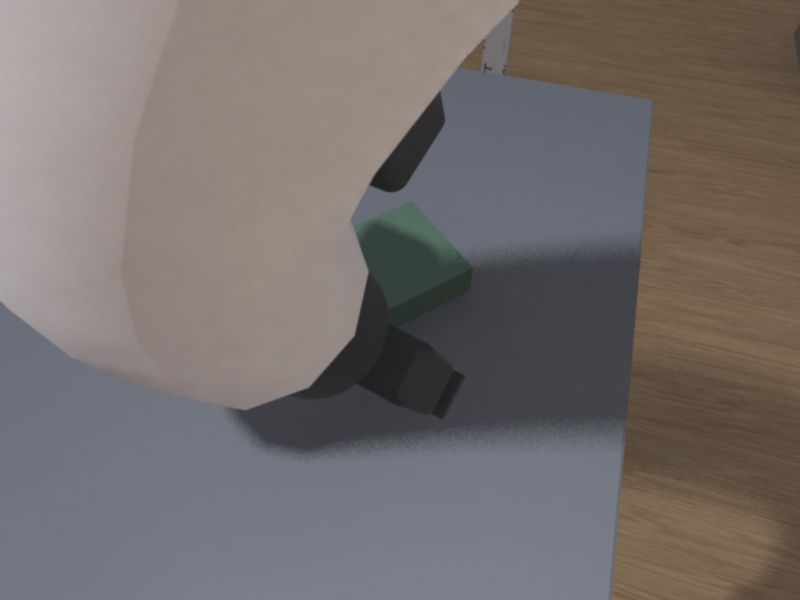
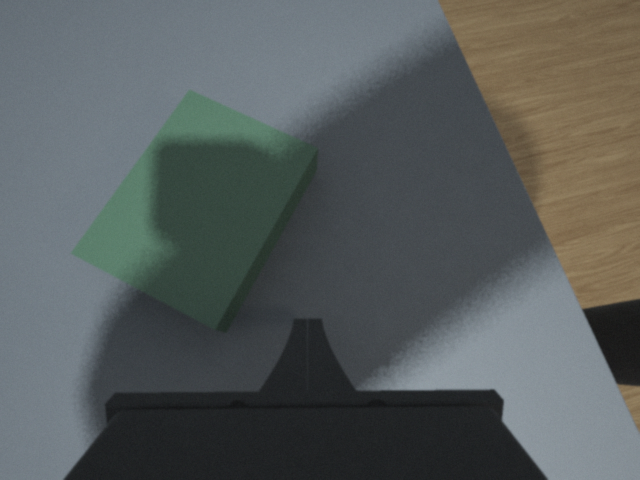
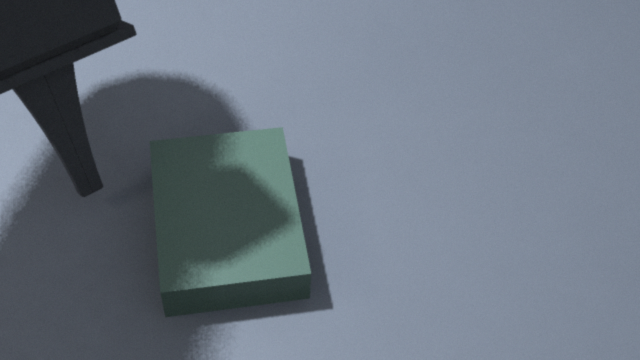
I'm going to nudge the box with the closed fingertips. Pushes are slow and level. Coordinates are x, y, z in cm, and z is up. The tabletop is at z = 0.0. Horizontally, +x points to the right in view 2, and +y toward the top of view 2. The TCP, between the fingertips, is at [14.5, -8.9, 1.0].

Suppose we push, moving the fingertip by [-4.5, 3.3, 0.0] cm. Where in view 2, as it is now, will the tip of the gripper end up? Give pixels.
[213, 253]

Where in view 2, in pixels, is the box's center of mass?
[207, 207]

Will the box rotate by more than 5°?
Yes
